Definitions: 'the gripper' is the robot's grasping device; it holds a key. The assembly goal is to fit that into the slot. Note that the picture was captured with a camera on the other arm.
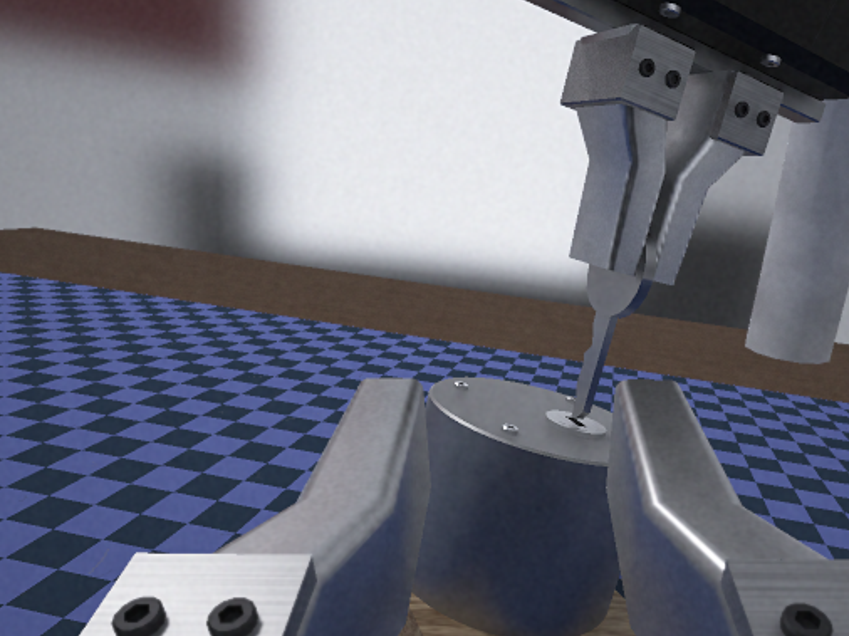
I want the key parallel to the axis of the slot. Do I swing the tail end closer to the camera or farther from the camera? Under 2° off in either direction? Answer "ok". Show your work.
If it were straight, the key would be seen about 76° from end-on
It's seen about 76° from end-on
Its tail end leans 76 - 76 = 0°
So: ok
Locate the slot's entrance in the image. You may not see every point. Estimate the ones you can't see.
[576, 421]
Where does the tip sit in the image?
[577, 417]
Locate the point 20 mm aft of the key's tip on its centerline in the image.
[595, 353]
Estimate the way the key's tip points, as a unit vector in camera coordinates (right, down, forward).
[-0.25, 0.95, 0.21]
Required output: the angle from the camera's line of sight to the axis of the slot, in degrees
75
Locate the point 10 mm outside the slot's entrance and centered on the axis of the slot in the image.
[585, 390]
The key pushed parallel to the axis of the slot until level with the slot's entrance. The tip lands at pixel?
[575, 421]
